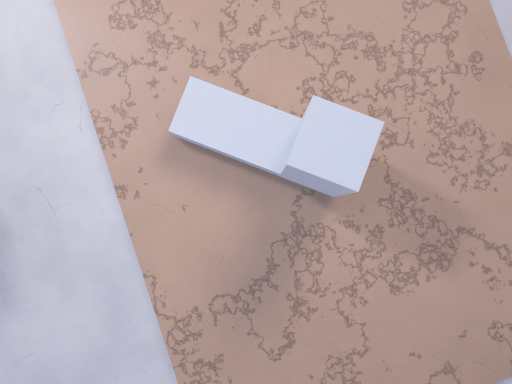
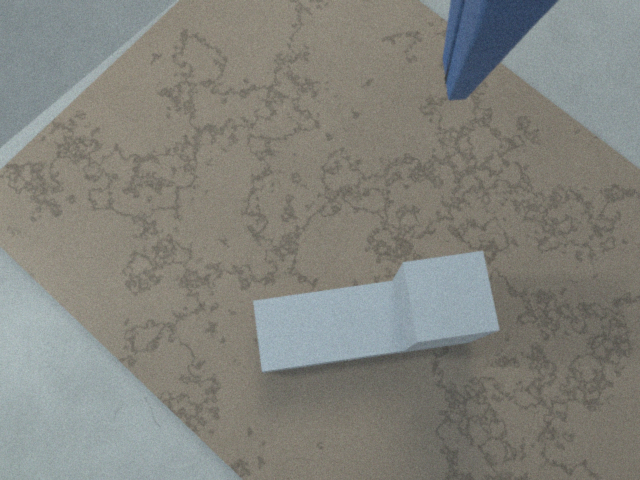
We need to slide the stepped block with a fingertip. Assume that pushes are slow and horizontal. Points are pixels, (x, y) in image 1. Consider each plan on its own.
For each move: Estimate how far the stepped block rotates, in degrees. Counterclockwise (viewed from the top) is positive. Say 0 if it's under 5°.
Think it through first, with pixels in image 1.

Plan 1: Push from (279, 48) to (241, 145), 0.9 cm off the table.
Center of mass: (294, 144)
Looking along the push, its line passes 3.6 cm right of the center of mass.
Pushing on the right turns it counterclockwise.
Answer: 34

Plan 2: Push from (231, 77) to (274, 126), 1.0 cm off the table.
Center of mass: (294, 144)
Looking along the push, its line passes 0.1 cm left of the center of mass.
The fingertip meets that side 62° from head-on, so it slides along it, and the force ends up right of the center of mass.
That turns it counterclockwise.
Answer: 20

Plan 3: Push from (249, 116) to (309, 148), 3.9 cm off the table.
Center of mass: (294, 144)
The line of the push goes through the center of mass.
That leaves almost no lever to turn it.
Answer: 0

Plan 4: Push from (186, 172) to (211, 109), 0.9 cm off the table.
Center of mass: (294, 144)
Looking along the push, its line passes 6.5 cm left of the center of mass.
Pushing on the left turns it clockwise.
Answer: -23

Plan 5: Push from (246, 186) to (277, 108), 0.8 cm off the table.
Center of mass: (294, 144)
Looking along the push, its line passes 2.1 cm left of the center of mass.
Pushing on the left turns it clockwise.
Answer: -49

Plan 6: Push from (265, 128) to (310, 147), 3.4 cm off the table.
Center of mass: (294, 144)
Looking along the push, its line passes 0.1 cm left of the center of mass.
That leaves almost no lever to turn it.
Answer: 0

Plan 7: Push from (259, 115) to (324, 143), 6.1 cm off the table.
Center of mass: (294, 144)
The line of the push goes through the center of mass.
That leaves almost no lever to turn it.
Answer: 0

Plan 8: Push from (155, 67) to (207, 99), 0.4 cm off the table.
Center of mass: (294, 144)
Looking along the push, its line passes 0.1 cm right of the center of mass.
That leaves almost no lever to turn it.
Answer: 0
